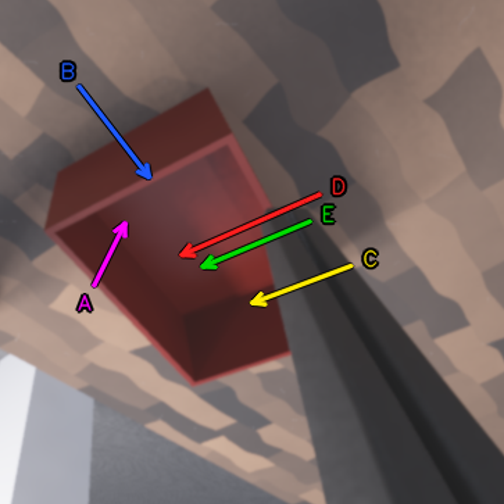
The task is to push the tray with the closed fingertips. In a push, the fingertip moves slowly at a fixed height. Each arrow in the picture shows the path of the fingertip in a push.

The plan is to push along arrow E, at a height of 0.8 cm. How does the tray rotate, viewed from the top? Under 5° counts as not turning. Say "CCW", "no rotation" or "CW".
CW
